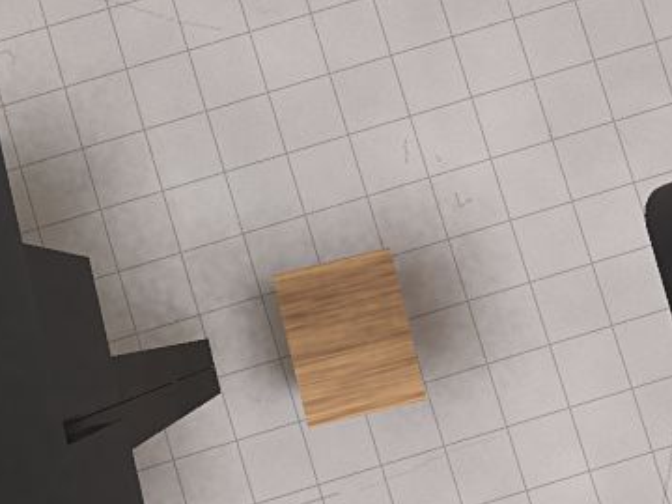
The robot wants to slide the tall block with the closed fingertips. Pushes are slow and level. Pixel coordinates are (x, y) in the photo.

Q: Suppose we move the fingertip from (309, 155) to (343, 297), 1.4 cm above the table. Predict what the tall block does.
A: It slides along with almost no turn.
